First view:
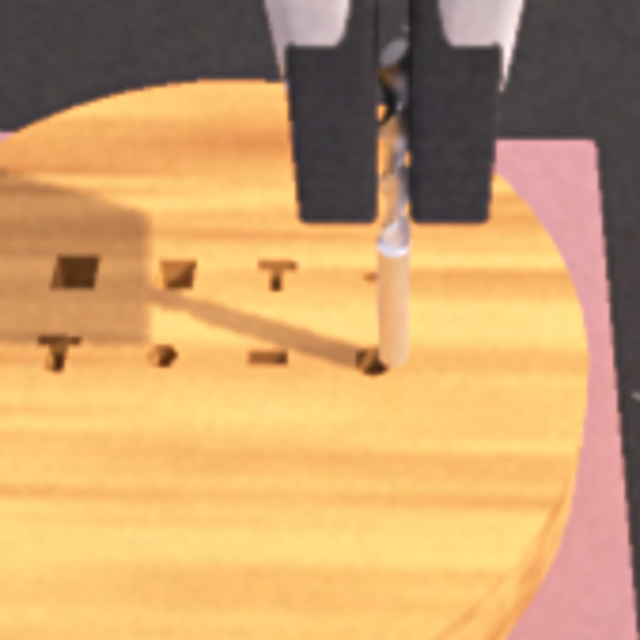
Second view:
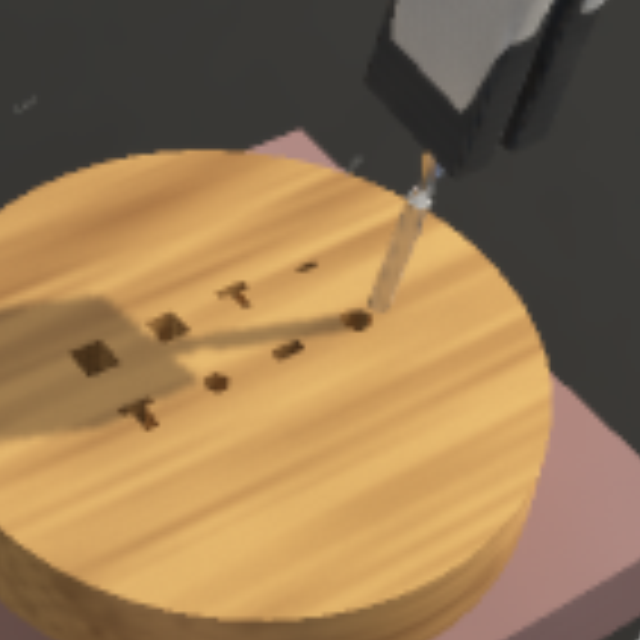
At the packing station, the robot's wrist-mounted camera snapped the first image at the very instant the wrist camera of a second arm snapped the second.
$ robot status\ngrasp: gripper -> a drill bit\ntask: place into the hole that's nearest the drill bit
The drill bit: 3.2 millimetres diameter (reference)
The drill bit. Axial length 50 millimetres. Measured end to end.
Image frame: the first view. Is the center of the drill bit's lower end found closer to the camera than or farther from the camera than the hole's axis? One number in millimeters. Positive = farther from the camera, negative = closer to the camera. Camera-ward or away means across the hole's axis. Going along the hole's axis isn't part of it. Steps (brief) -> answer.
The first view: bottom at (393, 355), hole at (373, 360)
The second view: bottom at (378, 304), hole at (356, 319)
Let g be the gap along the axis, d the offset away from the first view's camera, and s the offset to the right in the first view
s ≈ 2.2 mm
In the first view it looks 0.4 mm out along the axis: 0.59 g + 0.81 d - 0.01 s = 0.4
In the second view it looks 2.6 mm across the axis (right is positive): -0.74 d + 0.67 s = 2.6
Solving: g = 2.8 mm, d = -1.5 mm
Final answer: -1.5
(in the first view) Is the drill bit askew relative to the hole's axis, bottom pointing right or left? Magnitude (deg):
0 deg
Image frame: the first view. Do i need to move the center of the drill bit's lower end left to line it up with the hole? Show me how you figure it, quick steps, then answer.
Bottom at (393, 355), hole at (373, 360)
Gap along the axis ≈ 2.9 mm
Pushed straight in, it lands at (393, 371)
Its miss has a component of 20.1 px right
Scale that way ≈ 9.34 px/mm
Offset = 20.1 / 9.34 = 2.2 mm
Final answer: yes
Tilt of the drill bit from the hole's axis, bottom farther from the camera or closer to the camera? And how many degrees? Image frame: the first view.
8 deg farther
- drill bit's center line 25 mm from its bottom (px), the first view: (393, 226)
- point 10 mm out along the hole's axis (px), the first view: (371, 302)
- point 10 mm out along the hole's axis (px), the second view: (366, 266)
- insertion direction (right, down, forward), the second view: [-0.13, 0.83, 0.54]
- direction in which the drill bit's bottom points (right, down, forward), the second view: [-0.23, 0.75, 0.62]
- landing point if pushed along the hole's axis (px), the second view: (376, 319)
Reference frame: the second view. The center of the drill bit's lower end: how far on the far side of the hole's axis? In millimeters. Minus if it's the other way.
0.6
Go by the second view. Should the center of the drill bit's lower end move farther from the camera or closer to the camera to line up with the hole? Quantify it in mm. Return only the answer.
0.6 mm closer
